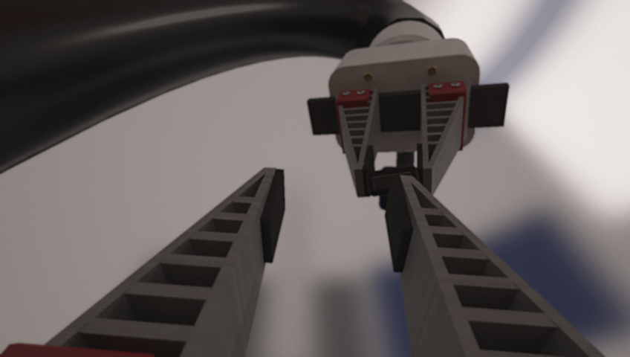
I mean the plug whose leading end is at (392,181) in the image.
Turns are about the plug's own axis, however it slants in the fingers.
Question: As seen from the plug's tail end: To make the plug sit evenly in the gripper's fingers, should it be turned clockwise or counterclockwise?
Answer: counterclockwise
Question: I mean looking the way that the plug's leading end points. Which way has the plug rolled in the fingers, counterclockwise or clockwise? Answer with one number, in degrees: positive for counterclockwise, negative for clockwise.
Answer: -8
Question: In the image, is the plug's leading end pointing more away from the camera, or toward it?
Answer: toward
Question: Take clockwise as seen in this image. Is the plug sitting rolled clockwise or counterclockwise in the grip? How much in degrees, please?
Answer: 8° counterclockwise
